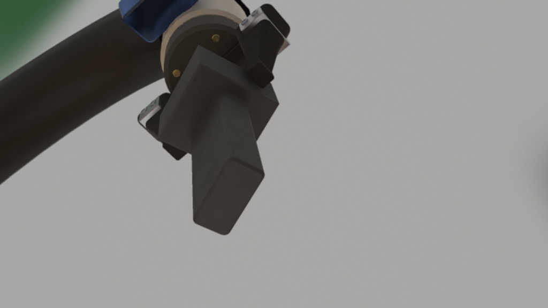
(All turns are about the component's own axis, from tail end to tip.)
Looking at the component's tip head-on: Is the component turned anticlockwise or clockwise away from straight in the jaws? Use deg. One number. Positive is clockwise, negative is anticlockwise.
-19.3

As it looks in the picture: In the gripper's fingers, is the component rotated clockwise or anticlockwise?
anticlockwise

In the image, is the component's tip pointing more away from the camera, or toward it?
toward
